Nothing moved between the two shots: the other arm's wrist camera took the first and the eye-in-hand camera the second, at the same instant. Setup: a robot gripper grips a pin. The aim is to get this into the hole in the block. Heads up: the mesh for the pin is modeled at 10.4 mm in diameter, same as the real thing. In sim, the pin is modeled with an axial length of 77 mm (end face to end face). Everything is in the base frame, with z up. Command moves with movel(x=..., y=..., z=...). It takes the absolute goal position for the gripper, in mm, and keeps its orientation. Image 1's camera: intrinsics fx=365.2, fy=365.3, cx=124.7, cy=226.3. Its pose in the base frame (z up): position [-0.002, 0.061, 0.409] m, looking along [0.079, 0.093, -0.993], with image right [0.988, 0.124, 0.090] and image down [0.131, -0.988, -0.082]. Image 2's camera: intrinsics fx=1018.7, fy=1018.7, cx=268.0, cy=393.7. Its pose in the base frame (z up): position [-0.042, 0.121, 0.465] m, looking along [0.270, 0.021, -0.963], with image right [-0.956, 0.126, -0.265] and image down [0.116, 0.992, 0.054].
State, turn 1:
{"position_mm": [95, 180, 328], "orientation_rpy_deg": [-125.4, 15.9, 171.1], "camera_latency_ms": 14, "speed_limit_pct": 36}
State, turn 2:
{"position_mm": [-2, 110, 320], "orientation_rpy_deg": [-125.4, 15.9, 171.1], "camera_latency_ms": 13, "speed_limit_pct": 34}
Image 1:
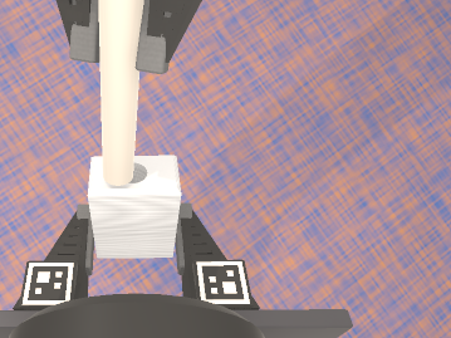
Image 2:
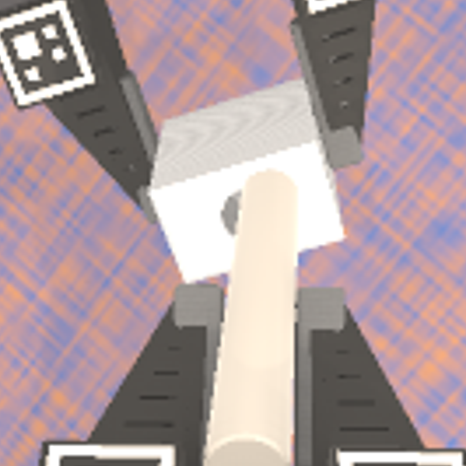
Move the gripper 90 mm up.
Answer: movel(x=-2, y=110, z=410)
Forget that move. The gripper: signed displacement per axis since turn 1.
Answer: [-97, -70, -8]
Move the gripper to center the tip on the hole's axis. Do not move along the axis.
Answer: movel(x=3, y=113, z=319)
